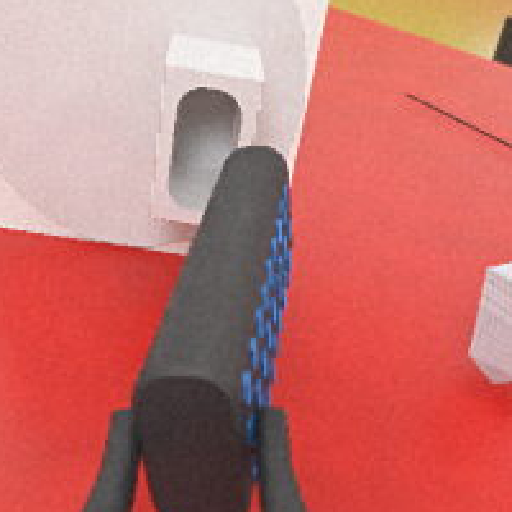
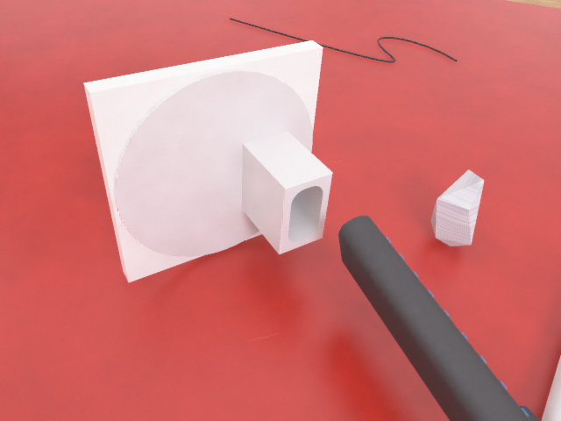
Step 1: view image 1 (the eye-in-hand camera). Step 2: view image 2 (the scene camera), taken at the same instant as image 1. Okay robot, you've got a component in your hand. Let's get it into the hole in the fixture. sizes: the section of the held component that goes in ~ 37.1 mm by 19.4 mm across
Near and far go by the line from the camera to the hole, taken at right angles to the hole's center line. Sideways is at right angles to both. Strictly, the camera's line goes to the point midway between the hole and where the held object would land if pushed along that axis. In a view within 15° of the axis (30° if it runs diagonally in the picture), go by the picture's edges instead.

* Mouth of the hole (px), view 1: (203, 152)
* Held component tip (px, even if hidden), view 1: (258, 208)
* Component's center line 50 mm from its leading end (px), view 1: (238, 282)
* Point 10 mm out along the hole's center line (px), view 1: (203, 162)
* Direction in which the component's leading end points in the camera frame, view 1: [0.13, -0.62, 0.78]
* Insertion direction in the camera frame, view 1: [-0.01, -0.61, 0.79]
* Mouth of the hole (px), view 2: (305, 215)
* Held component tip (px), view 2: (355, 239)
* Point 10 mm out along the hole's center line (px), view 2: (315, 226)
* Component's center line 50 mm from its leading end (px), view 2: (407, 310)
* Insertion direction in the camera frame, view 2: [-0.51, -0.58, 0.63]
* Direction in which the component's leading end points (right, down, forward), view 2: [-0.39, -0.64, 0.66]
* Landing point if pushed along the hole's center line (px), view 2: (330, 214)
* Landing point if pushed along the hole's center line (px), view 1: (255, 182)
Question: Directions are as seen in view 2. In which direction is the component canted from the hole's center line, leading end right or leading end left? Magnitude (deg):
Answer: Right, 7 degrees
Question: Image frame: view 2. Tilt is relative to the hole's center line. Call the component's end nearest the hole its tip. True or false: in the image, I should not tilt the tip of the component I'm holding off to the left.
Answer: False
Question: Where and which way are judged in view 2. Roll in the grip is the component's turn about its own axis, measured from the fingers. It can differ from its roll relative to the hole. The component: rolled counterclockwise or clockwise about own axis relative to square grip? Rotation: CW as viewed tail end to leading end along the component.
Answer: Counterclockwise
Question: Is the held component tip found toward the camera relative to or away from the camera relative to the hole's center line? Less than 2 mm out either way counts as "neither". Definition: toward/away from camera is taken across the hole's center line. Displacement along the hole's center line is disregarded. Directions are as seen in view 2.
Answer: Away
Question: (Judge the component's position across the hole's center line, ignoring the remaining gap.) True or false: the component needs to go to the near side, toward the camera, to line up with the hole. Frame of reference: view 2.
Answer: True
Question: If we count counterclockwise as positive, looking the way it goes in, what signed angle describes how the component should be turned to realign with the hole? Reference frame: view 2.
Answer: -15°
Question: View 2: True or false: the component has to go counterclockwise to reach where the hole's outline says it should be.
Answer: False.
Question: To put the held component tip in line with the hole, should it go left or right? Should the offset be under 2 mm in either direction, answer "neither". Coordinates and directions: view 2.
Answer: Left
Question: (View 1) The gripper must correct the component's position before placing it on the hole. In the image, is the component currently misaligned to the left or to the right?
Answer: To the right
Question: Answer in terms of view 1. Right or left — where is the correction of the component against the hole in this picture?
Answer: Left
